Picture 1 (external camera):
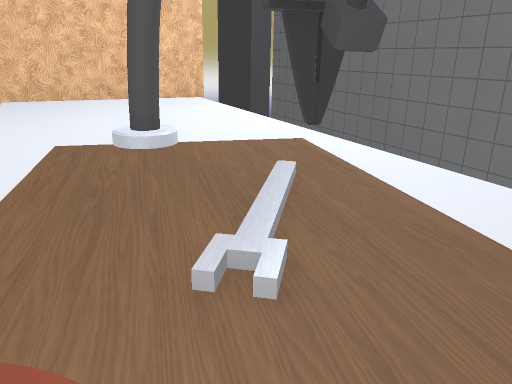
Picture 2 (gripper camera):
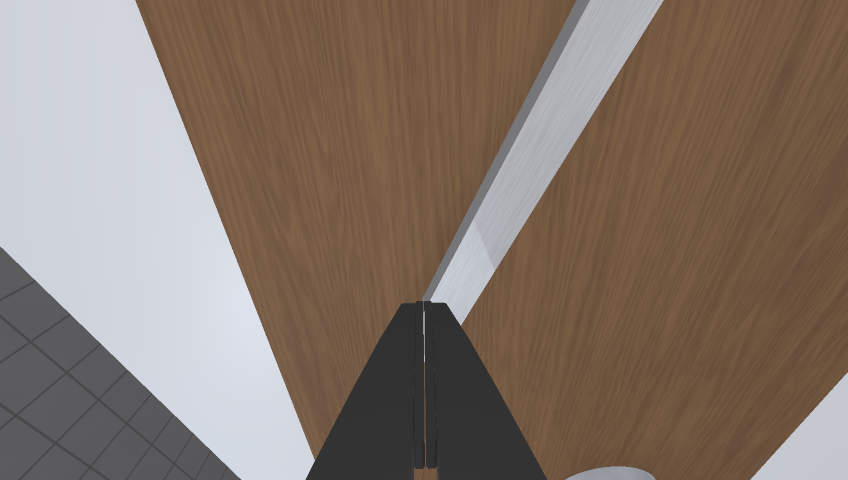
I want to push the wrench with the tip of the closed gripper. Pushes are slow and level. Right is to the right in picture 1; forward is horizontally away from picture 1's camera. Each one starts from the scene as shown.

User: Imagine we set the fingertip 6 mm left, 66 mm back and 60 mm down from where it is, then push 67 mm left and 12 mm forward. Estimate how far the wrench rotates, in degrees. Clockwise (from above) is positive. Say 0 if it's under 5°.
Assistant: 21

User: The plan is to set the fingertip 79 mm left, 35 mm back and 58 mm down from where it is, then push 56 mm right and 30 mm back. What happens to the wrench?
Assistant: It slides along with almost no turn.

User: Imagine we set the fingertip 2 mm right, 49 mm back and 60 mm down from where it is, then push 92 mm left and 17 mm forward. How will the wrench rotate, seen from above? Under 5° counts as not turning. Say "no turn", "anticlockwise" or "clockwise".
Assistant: anticlockwise

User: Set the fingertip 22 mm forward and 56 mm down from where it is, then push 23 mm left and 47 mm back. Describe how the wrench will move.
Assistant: It slides along with almost no turn.

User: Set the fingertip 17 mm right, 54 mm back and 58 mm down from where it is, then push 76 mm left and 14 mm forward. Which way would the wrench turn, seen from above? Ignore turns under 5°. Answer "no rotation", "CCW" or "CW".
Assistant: CCW

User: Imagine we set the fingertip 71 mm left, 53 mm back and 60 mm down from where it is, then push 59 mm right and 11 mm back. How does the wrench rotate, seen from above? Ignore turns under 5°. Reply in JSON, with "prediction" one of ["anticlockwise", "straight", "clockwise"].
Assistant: {"prediction": "anticlockwise"}

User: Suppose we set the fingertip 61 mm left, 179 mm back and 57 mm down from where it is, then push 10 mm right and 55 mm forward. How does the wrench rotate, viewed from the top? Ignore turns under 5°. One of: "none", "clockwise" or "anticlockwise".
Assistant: none

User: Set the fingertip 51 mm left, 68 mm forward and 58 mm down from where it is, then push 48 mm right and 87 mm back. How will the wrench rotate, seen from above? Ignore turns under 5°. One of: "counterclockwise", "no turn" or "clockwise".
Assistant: clockwise

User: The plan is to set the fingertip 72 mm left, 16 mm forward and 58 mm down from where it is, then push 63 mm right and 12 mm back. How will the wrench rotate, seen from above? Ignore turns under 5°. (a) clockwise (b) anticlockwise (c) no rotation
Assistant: a

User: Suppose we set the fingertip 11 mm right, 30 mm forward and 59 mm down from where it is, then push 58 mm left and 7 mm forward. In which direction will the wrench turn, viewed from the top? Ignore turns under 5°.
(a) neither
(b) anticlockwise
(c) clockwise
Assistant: b
